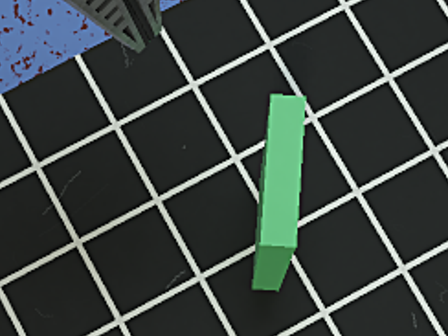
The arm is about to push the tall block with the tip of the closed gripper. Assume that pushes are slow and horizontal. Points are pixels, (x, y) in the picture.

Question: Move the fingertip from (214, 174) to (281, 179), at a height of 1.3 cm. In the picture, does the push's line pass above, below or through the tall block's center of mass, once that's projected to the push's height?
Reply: Above it

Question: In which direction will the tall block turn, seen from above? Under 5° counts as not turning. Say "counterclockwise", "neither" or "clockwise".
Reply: clockwise
